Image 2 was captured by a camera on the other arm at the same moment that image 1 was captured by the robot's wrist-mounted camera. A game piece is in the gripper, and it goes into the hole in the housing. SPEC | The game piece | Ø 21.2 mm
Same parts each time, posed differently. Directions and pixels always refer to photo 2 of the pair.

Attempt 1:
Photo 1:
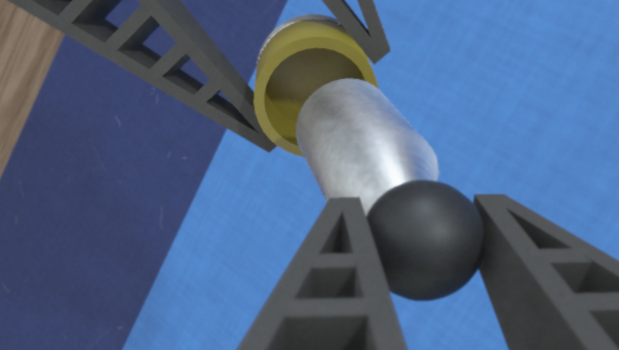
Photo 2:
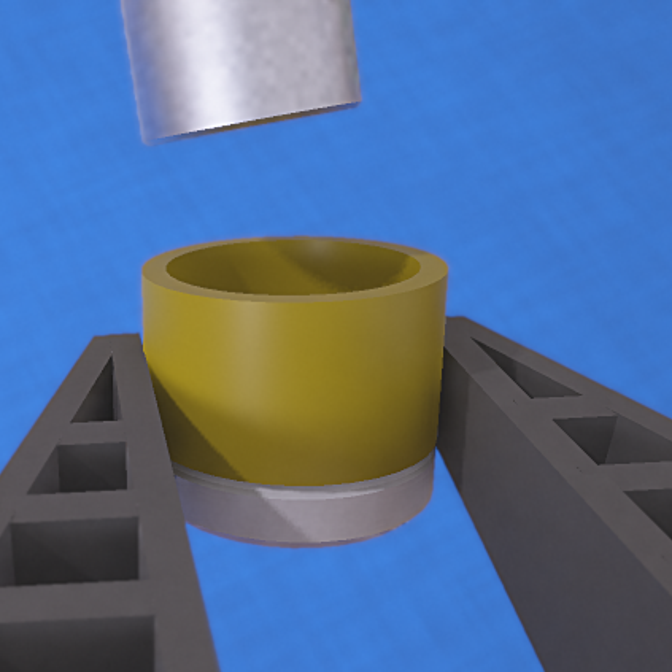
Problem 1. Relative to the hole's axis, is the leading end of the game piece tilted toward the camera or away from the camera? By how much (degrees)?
Toward, 6 degrees
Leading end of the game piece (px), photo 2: [250, 127]

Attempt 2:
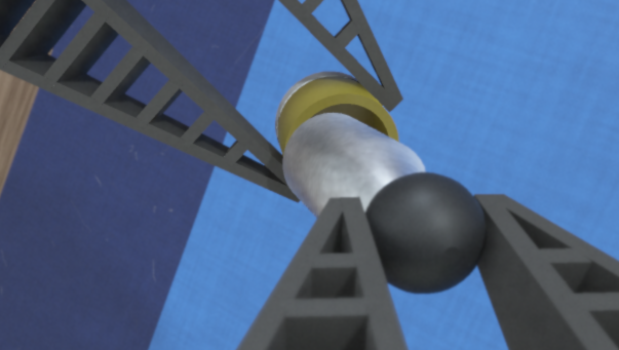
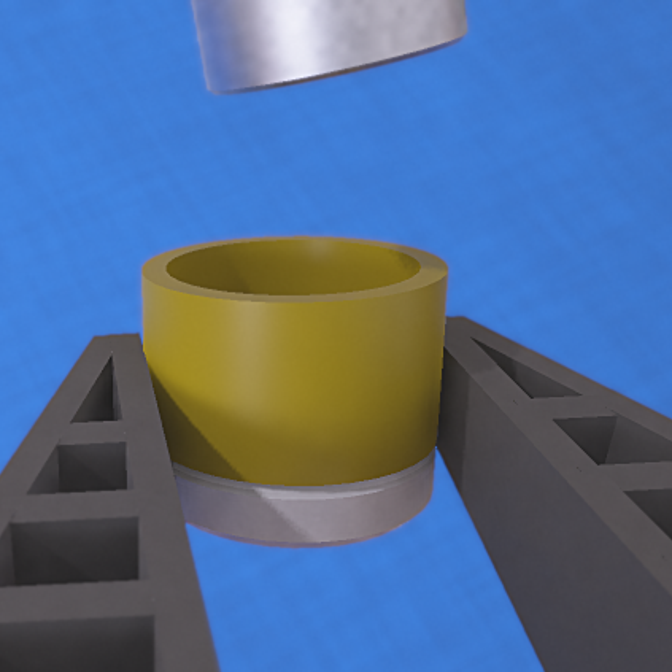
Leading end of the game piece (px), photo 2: [333, 66]

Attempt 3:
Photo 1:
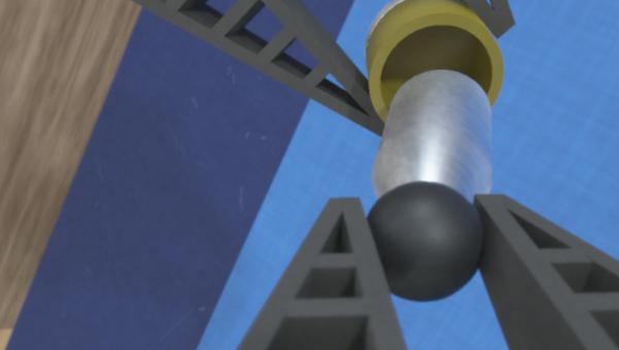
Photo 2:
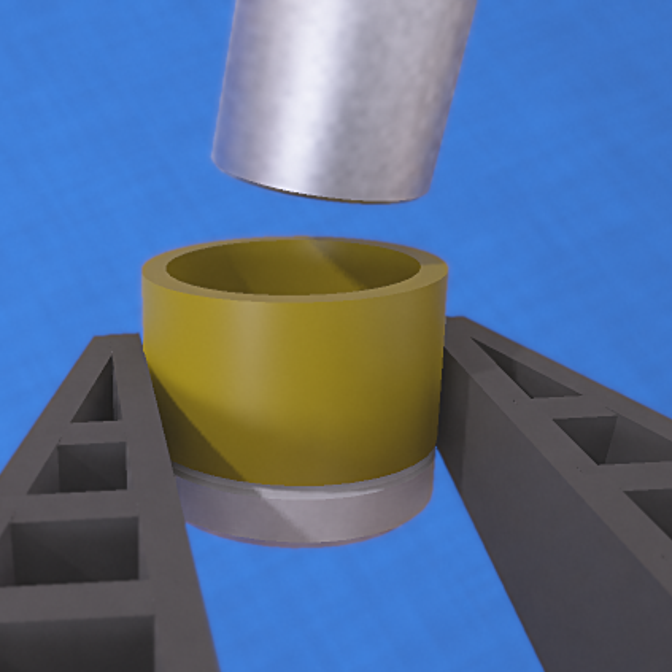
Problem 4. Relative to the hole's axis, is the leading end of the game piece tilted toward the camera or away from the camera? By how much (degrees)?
Away, 4 degrees
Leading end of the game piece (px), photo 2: [317, 175]

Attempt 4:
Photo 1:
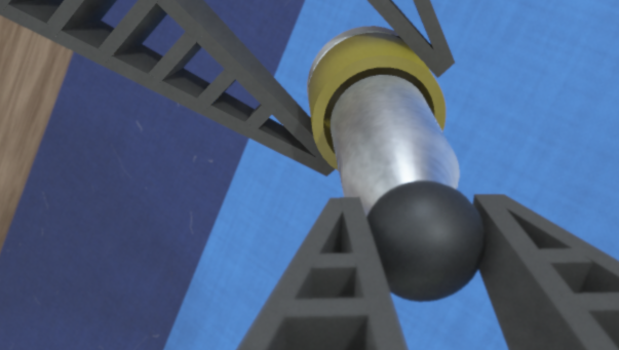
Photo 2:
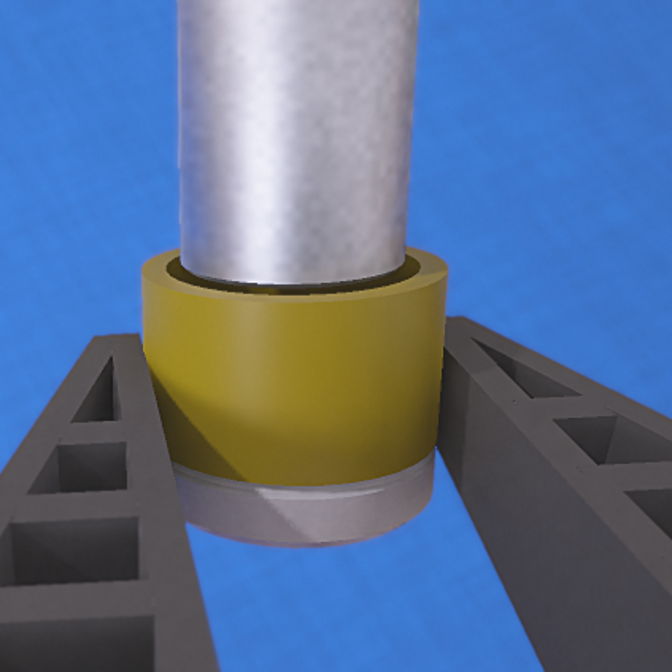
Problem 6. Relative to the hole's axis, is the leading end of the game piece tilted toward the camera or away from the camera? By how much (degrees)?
0 degrees
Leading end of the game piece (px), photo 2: [289, 263]
